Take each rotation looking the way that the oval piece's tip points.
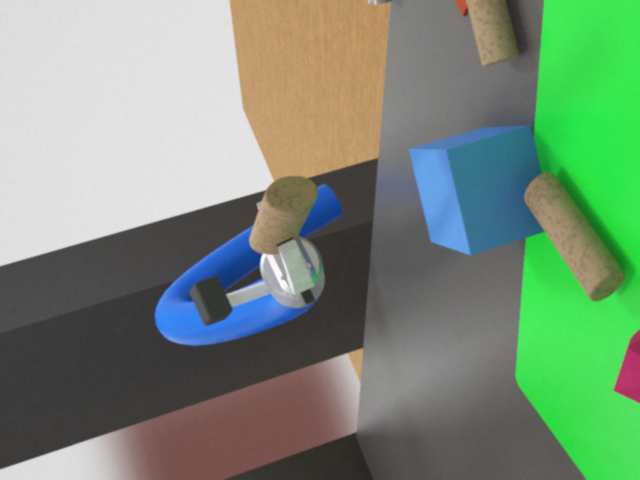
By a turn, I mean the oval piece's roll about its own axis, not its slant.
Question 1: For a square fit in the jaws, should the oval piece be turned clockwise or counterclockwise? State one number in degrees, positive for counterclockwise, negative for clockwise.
-10.4
